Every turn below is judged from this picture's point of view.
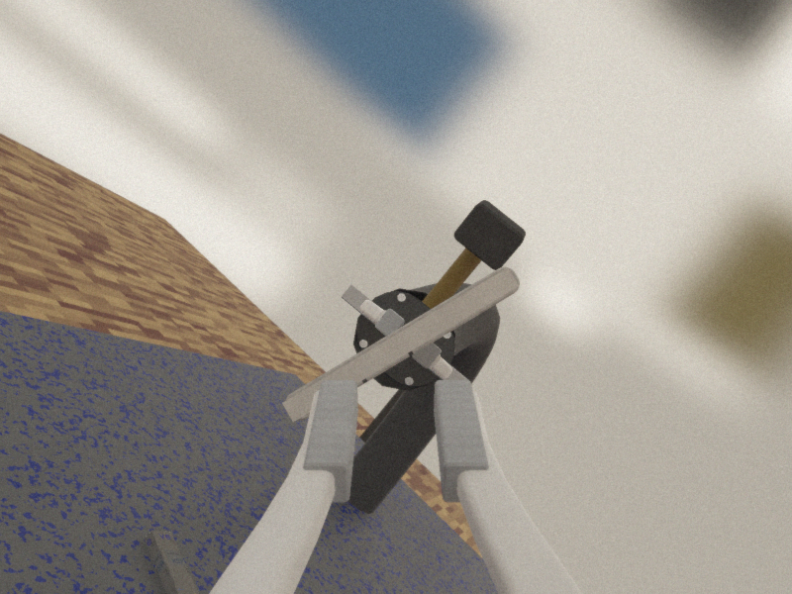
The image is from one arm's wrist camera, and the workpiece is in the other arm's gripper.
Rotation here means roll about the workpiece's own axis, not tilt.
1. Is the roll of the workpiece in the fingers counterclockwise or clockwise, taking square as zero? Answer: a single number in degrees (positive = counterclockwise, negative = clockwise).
-20
